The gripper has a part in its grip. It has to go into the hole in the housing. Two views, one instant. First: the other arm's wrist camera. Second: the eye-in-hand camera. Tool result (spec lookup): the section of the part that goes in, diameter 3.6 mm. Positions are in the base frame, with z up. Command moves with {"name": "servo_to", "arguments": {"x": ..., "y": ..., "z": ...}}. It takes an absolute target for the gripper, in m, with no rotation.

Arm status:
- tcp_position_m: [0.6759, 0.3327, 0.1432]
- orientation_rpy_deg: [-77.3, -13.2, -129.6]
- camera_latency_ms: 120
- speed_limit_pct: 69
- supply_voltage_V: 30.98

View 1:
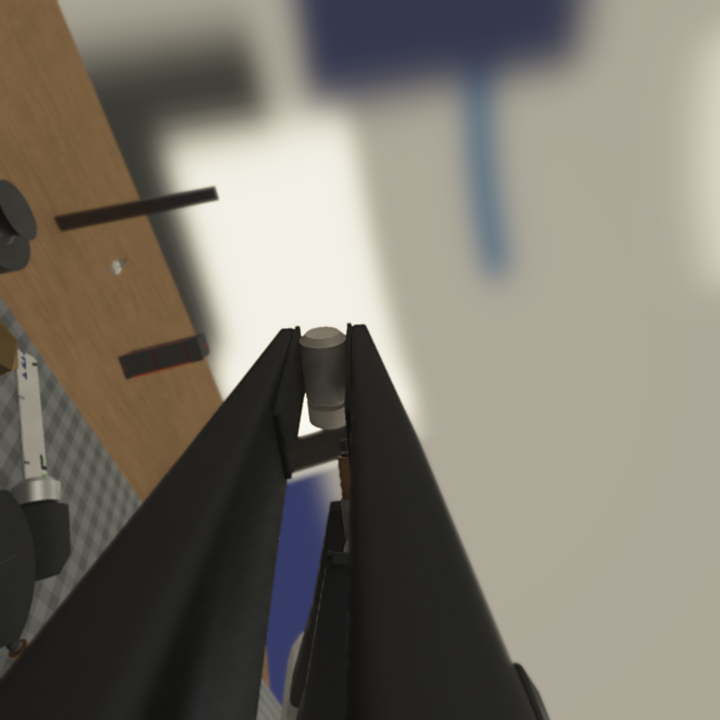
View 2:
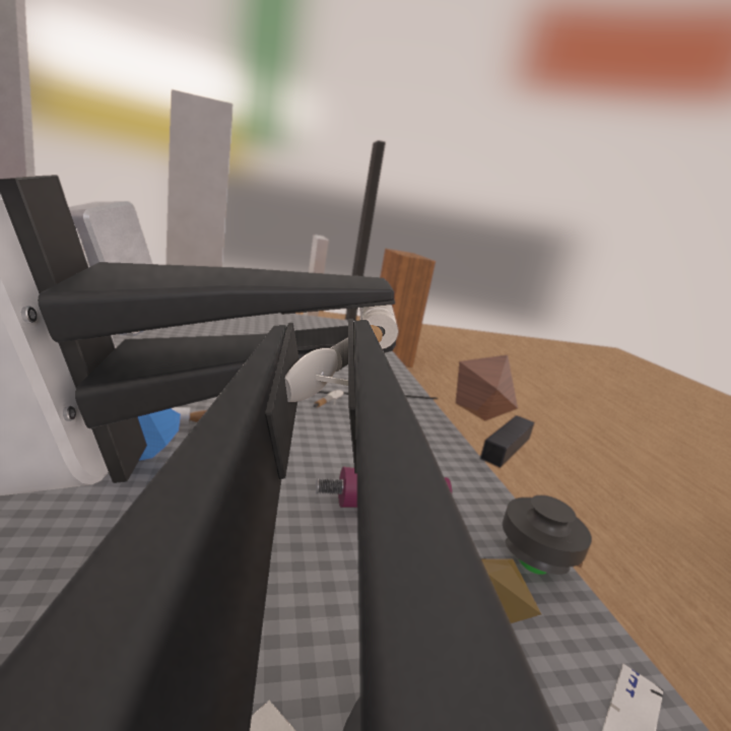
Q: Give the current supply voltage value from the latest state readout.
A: 30.98 V
